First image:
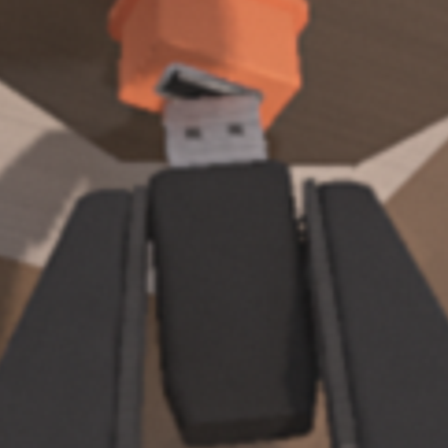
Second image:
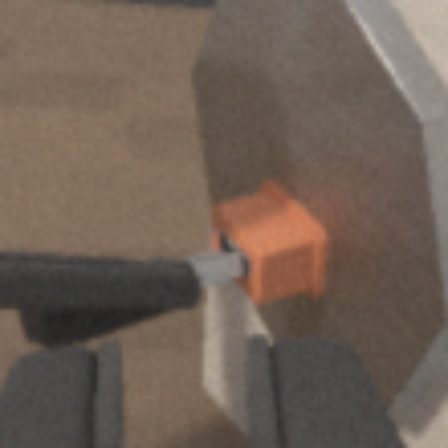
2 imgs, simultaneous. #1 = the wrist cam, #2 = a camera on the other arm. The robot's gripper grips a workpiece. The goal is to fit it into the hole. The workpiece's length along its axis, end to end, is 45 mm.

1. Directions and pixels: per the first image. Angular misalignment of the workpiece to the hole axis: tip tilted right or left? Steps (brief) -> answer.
Tip at (210, 107)
30 mm back along its center line: (233, 310)
If it were straight, that would be at (217, 307)
The difference has a component of 16.4 px right
At about 8.84 px/mm, that's 16.4 / 8.84 = 1.9 mm
Its rear end leans asin(1.9 / 30) = 4° that way, so its tip points left
Final answer: left
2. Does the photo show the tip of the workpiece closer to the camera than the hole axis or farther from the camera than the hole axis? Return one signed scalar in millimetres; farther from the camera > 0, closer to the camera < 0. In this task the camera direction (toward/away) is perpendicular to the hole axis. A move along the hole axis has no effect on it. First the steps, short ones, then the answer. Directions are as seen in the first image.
The first image: tip at (210, 107), hole at (209, 93)
The second image: tip at (227, 261), hole at (234, 255)
Let g be the gap along the axis, d the offset away from the first image's camera, and s the offset to the right in the first image
s ≈ 0.1 mm
In the first image it looks 1.9 mm out along the axis: 0.74 g + 0.67 d = 1.9
In the second image it looks 0.8 mm across the axis (down is positive): 0.97 d + 0.22 s = 0.8
Solving: g = 1.8 mm, d = 0.8 mm
Final answer: 0.8
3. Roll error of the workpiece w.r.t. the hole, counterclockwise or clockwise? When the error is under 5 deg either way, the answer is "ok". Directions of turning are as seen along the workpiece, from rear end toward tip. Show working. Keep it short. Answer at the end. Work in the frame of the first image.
Across its tip, its midline runs from (164, 111) to (257, 104)
Matched to the hole, that would run from (169, 97) to (251, 118)
So it's rolled about 28° counterclockwise
Final answer: counterclockwise
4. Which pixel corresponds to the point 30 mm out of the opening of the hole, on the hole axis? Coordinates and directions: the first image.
(215, 290)
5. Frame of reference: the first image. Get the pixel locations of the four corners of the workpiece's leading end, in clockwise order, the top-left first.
(163, 100), (257, 92), (257, 114), (165, 122)
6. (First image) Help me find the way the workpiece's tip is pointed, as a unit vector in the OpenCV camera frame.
[-0.12, -0.76, 0.64]
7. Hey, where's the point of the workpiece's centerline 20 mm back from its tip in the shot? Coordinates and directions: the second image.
(145, 290)
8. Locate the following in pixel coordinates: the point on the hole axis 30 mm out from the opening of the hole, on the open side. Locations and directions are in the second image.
(105, 293)
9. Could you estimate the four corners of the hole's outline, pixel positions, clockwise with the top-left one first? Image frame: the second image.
(220, 231), (249, 261), (248, 280), (219, 249)
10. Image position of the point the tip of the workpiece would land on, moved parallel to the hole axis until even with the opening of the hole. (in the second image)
(235, 259)
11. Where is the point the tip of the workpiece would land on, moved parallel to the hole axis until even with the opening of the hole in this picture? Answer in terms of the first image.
(210, 97)
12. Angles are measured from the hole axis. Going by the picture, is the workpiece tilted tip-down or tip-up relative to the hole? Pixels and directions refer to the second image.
tip-up
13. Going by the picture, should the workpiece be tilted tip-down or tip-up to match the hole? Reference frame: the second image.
tip-down
